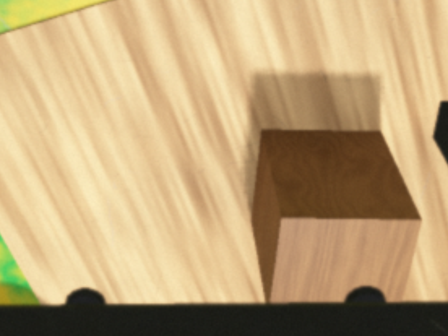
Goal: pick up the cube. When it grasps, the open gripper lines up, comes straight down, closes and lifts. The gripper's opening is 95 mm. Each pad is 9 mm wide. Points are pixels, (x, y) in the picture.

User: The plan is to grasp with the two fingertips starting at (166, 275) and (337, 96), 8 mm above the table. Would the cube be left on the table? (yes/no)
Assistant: yes
